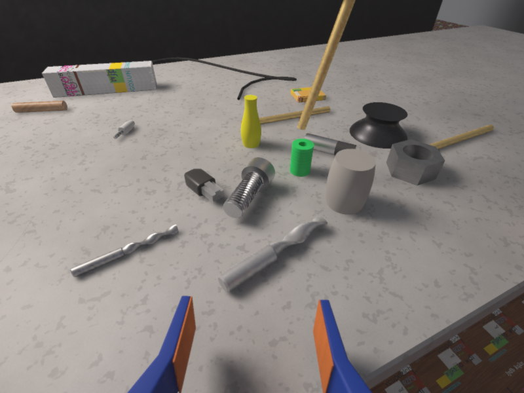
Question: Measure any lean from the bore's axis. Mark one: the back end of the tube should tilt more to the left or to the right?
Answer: left

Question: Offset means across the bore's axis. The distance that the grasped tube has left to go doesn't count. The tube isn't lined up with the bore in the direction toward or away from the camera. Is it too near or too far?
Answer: Too far

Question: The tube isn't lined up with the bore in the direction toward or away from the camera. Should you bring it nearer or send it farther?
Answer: Nearer

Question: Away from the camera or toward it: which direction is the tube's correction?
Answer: Toward the camera.

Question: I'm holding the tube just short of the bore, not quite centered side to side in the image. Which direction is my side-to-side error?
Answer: Leftward.

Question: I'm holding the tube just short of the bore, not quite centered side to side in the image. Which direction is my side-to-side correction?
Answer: Rightward.

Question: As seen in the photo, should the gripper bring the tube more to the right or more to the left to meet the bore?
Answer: It should bring it more to the right.

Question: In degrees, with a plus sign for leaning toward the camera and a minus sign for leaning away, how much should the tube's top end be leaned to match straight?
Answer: +7°

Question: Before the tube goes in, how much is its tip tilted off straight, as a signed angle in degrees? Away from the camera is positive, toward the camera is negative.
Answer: -7°
